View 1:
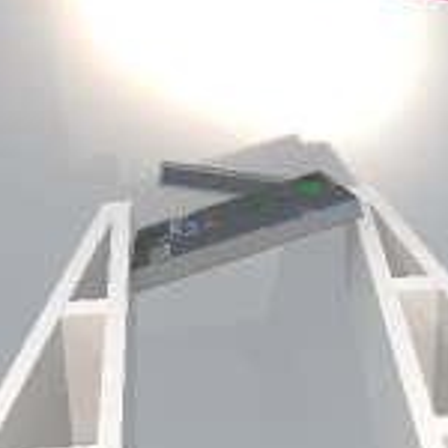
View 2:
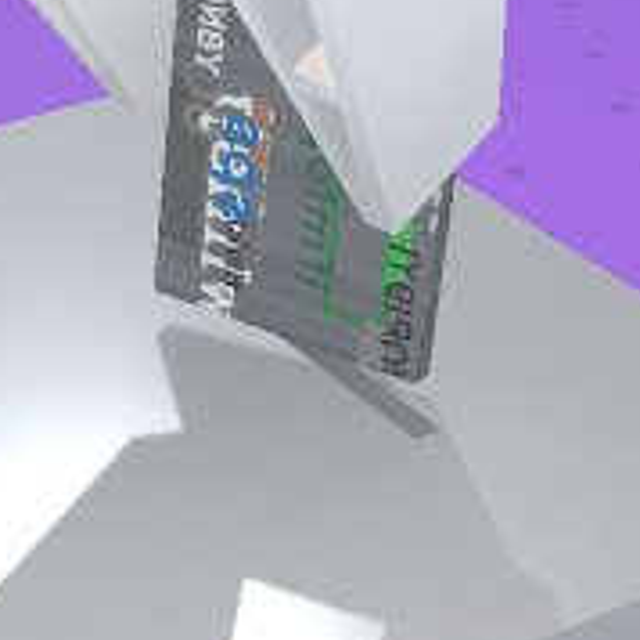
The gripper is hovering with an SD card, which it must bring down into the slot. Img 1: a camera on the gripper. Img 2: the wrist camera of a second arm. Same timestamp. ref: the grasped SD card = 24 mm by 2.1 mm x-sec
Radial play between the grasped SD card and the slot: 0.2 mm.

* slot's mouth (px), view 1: (257, 187)
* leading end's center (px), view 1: (231, 207)
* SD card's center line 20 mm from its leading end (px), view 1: (240, 228)
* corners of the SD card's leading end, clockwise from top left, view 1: (136, 229), (318, 170), (323, 186), (141, 246)
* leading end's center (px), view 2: (287, 332)
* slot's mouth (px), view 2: (336, 360)
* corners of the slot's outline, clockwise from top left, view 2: (238, 300), (263, 292), (443, 425), (416, 434)
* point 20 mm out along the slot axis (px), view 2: (342, 129)
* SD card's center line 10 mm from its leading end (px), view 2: (300, 217)
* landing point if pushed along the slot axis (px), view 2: (287, 352)
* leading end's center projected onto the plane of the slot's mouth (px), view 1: (230, 204)
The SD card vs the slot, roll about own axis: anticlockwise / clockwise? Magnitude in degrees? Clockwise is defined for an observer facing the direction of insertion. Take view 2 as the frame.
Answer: 25° anticlockwise
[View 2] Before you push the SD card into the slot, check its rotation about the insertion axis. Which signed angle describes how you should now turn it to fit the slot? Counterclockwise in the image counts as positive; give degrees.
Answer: -25°
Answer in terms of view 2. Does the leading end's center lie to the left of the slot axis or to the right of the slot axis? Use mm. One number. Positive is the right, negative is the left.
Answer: -3.9
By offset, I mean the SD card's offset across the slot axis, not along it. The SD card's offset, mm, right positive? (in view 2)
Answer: -3.9 mm
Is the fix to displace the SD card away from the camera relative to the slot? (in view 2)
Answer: No
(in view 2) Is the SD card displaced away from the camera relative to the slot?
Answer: Yes
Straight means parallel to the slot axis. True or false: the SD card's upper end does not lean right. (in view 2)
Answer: false
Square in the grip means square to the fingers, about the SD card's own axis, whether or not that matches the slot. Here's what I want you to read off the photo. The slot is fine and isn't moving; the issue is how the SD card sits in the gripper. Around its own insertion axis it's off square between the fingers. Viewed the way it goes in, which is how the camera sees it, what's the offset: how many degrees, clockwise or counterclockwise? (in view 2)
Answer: 14 degrees counterclockwise
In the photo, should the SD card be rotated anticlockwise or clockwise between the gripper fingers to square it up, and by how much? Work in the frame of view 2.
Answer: It should be rotated 14° clockwise between the fingers.
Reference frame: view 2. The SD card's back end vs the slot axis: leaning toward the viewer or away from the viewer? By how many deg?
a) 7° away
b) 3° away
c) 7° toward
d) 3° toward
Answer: b
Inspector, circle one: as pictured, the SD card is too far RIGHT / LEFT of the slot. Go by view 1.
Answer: Left
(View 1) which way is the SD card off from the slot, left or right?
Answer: left
